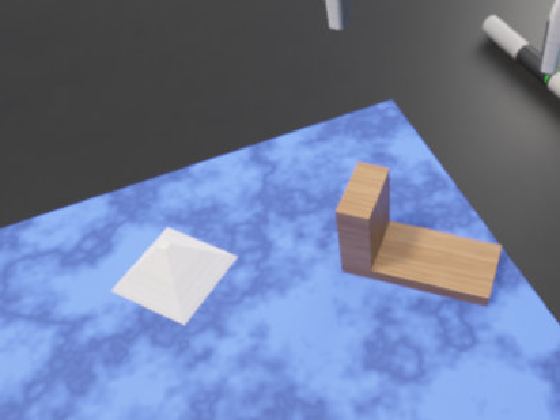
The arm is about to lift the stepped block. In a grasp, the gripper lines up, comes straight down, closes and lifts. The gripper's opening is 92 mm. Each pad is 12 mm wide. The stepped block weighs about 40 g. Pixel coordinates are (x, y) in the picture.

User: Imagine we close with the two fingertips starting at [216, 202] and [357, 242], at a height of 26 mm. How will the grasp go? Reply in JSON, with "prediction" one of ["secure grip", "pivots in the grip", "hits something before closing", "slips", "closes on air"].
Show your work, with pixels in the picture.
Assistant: Way in: a finger hits the stepped block at [352, 215].
Answer: {"prediction": "hits something before closing"}
